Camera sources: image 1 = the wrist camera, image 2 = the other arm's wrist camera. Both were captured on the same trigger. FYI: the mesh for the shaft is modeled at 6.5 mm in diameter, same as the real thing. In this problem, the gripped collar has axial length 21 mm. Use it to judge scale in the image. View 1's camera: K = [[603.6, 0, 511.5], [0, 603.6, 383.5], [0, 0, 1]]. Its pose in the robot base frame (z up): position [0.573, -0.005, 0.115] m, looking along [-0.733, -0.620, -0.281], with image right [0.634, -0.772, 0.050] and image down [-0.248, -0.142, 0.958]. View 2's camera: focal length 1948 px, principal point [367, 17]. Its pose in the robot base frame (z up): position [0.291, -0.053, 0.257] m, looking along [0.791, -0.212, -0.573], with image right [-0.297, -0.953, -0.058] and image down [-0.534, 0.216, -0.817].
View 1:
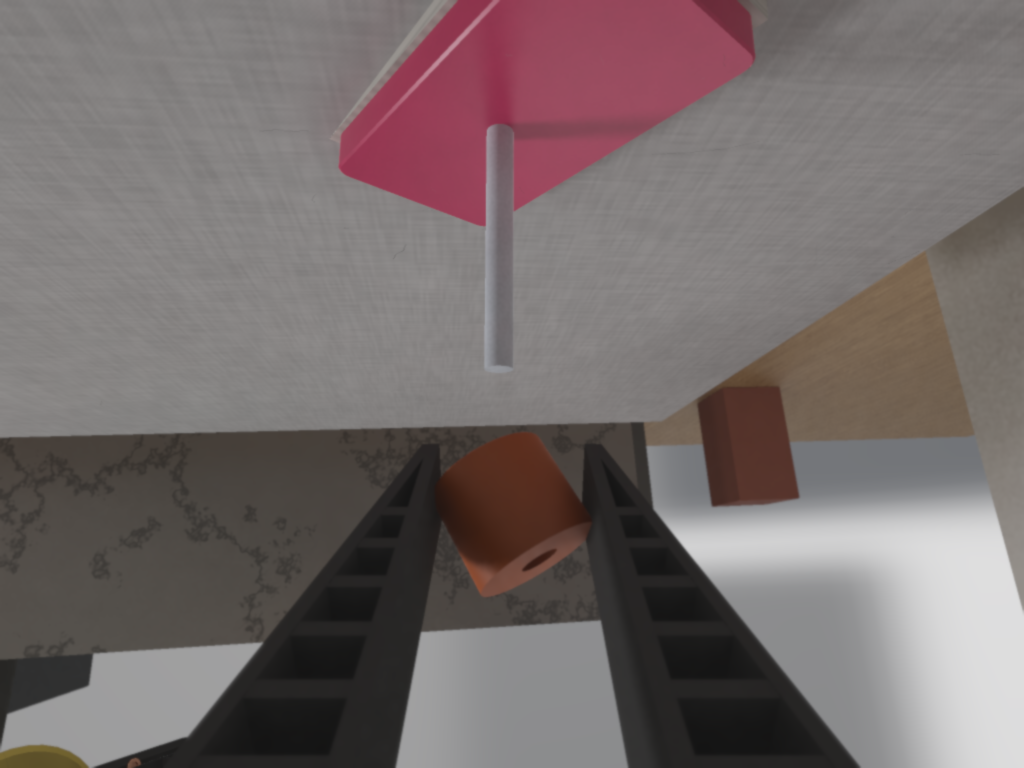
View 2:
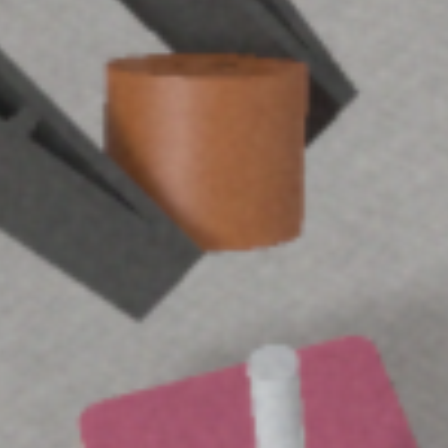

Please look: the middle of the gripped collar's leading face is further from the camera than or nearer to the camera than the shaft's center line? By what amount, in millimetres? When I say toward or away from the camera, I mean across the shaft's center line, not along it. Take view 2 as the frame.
Further, 3.0 mm
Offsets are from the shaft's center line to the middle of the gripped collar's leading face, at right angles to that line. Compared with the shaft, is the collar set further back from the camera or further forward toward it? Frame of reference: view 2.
Further back
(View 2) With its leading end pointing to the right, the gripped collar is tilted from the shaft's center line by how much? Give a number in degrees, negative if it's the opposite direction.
-7
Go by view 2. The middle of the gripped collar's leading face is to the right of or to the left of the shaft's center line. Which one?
Left
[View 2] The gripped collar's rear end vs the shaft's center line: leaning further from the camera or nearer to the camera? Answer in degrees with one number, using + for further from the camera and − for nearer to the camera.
+33
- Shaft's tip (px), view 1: [498, 369]
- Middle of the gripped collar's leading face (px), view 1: [486, 469]
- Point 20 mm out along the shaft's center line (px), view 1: [498, 459]
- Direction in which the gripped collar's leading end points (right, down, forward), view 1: [-0.49, -0.75, 0.44]
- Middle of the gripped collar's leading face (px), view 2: [203, 231]
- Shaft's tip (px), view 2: [273, 362]
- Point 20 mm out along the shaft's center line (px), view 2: [262, 257]
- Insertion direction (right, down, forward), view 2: [0.03, 0.77, 0.63]
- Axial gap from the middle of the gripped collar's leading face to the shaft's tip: 22.8 mm
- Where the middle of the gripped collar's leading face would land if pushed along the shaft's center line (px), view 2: [218, 351]
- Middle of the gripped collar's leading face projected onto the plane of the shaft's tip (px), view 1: [487, 360]
